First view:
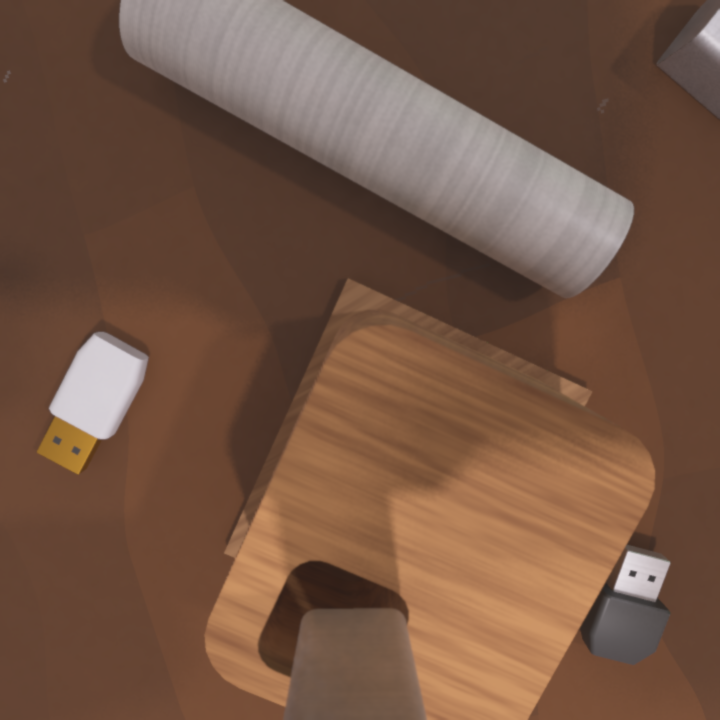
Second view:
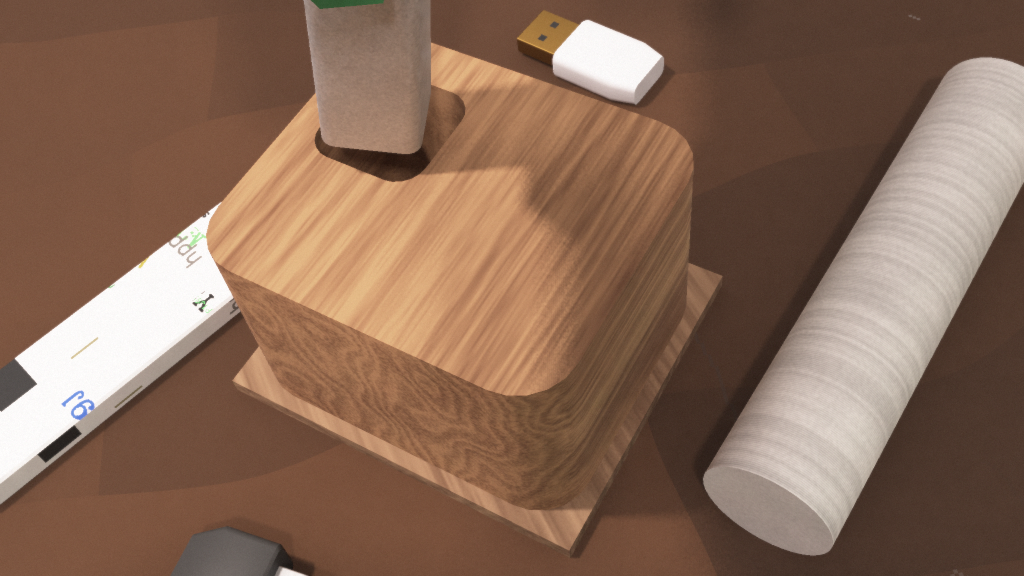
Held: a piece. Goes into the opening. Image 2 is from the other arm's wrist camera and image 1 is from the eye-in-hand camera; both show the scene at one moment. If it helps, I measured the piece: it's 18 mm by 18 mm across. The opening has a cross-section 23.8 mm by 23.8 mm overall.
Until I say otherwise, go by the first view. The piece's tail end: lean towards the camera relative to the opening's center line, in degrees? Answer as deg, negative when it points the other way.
9

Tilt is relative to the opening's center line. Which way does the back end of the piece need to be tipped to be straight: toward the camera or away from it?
The back end needs to be tipped away from the camera.

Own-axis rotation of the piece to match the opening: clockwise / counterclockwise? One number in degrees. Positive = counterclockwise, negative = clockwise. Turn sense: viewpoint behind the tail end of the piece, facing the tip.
-25

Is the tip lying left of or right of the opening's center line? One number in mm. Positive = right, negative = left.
4

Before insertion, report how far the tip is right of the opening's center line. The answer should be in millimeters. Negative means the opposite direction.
4

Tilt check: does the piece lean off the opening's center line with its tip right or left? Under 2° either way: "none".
none
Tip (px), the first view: [353, 661]
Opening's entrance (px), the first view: [333, 631]
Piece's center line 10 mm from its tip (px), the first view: [354, 697]
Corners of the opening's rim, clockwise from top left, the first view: [299, 550], [419, 601], [364, 708], [247, 660]
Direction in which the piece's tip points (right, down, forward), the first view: [-0.02, 0.00, 1.00]
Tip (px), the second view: [377, 112]
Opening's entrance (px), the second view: [390, 124]
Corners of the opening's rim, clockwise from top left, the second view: [372, 63], [476, 101], [409, 190], [302, 147]
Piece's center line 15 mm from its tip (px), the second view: [373, 53]
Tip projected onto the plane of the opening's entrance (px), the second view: [384, 139]
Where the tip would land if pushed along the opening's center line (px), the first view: [354, 633]

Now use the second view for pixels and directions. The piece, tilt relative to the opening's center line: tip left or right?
Left
